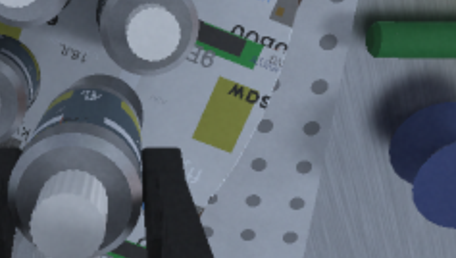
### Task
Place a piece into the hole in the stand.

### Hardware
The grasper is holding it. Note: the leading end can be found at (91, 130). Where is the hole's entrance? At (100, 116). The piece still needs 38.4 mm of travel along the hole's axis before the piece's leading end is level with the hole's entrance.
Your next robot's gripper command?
Tilt the piece's tail end 3 degrees to the right, pivoting on its leading end. Move the piece 2.4 mm to the right and 6.6 mm toward the bottom of the picture. Then guide it straight in.

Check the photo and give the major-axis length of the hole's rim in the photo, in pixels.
87

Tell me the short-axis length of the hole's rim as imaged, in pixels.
83

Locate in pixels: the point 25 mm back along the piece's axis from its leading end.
(83, 161)

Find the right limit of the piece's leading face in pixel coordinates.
(132, 131)

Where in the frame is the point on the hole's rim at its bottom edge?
(100, 158)

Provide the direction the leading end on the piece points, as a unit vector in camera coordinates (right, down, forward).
[0.05, -0.25, 0.97]

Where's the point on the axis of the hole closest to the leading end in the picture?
(100, 154)

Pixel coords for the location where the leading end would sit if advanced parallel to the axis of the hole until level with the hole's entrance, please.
(92, 97)
